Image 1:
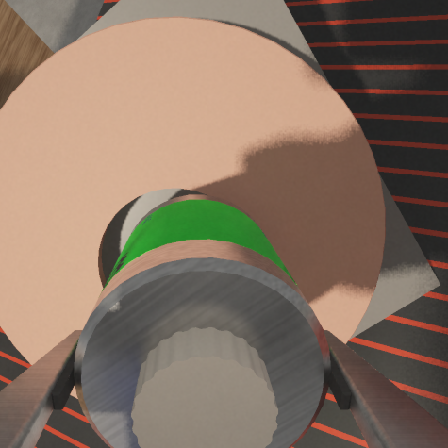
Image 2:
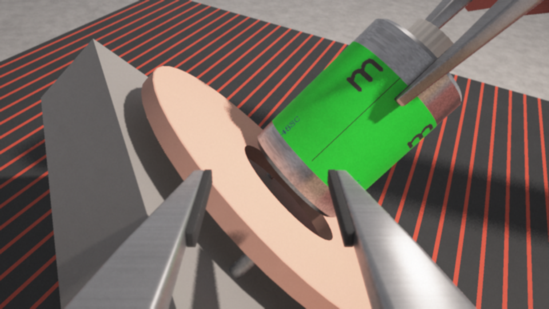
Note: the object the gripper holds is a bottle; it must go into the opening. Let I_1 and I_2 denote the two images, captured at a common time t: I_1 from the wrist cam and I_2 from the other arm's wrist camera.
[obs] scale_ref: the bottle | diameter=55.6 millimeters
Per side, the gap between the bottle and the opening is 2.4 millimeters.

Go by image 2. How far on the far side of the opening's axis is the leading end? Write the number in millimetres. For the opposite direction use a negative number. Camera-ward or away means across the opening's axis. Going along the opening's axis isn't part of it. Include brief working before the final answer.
Image 2: leading end at (294, 177), opening at (289, 191)
Image 1: leading end at (197, 268), opening at (176, 267)
Let g be the gap along the axis, d the offset away from image 2's camera, and s the offset downward in image 2
s ≈ -3.2 mm
In image 2 it looks 6.2 mm out along the axis: 0.98 g + 0.2 d = 6.2
In image 1 it looks 8.0 mm across the axis (right is positive): 0.99 d - 0.1 s = 8.0
Solving: g = 4.7 mm, d = 7.8 mm
Answer: 7.8
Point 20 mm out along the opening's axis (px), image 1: (173, 285)
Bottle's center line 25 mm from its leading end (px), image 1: (198, 292)
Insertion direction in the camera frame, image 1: [-0.01, -0.40, 0.92]
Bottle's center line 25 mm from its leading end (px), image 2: (330, 142)
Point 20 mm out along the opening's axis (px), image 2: (319, 162)
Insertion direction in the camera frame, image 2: [-0.71, 0.68, 0.18]
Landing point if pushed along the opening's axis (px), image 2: (287, 184)
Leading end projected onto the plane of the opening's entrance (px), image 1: (197, 264)
